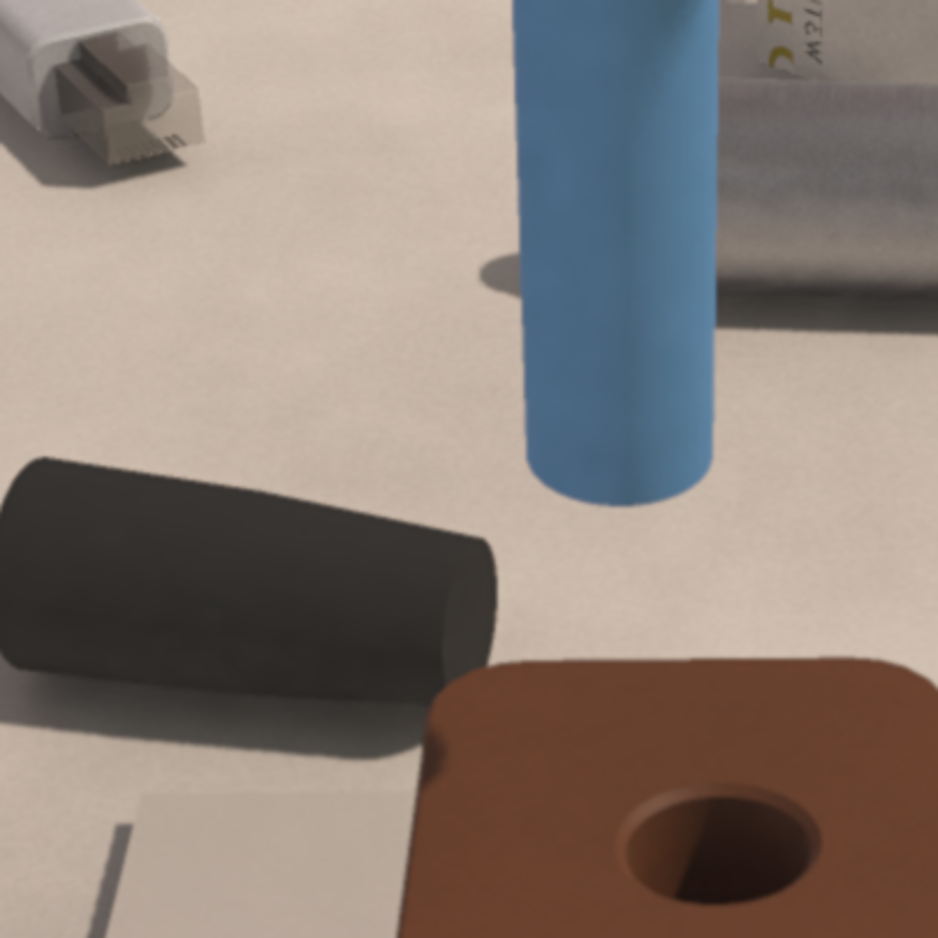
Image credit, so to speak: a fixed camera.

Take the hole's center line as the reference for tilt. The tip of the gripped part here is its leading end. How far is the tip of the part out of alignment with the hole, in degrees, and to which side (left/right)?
2 degrees, left
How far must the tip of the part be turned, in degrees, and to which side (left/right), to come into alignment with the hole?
2 degrees, right
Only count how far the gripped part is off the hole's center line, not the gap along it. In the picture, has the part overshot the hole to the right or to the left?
It has overshot to the left.
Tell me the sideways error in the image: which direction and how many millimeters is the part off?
Left, 5.6 mm
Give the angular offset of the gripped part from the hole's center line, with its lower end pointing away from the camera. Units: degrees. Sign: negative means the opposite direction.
4
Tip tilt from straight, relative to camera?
4° away from the camera.
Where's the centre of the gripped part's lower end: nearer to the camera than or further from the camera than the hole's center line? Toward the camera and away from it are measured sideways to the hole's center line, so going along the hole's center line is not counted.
further
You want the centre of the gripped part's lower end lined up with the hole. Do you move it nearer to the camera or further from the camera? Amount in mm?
11.3 mm nearer
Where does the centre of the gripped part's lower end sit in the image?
[619, 452]
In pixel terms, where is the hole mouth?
[718, 842]
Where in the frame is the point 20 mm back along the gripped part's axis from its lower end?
[617, 182]
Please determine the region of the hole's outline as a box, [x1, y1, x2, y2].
[625, 788, 811, 898]
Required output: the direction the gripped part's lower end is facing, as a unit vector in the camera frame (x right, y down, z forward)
[-0.05, 0.75, 0.66]
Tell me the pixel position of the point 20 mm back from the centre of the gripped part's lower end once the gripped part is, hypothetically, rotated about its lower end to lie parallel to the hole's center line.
[606, 170]
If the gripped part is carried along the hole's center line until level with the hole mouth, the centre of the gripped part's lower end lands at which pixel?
[633, 748]
